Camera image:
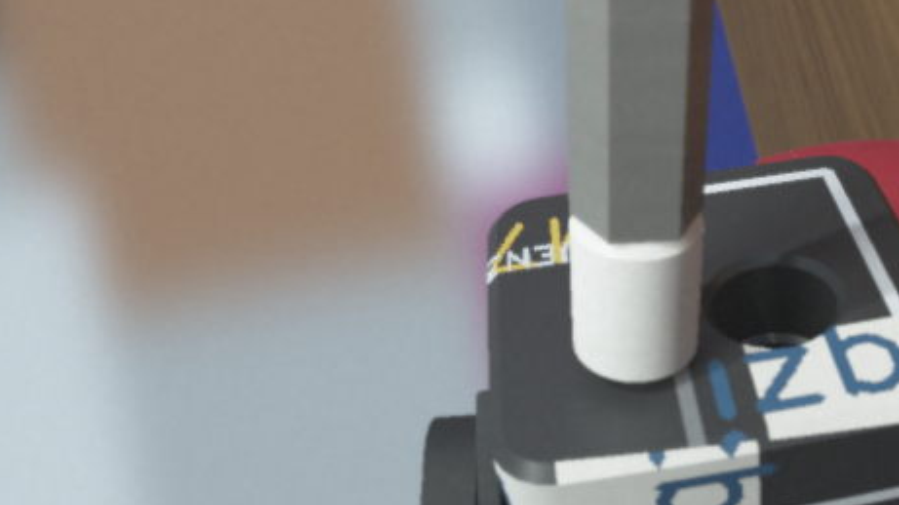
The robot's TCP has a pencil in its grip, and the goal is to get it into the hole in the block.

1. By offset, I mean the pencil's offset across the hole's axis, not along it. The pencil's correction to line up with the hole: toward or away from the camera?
Away
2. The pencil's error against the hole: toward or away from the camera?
Toward
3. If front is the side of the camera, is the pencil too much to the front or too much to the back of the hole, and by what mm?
Too much to the front, 5.8 mm.
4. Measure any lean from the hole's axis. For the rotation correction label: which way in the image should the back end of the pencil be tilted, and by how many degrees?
Left, 6°
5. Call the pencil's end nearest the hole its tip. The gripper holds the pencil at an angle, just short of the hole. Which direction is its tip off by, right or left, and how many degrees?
Left, 6 degrees
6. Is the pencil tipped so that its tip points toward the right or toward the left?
Its tip points toward the left.
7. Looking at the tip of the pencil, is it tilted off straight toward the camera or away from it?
Toward
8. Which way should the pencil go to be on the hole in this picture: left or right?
right
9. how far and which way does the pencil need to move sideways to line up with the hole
11.9 mm right
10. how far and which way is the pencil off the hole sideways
11.9 mm left
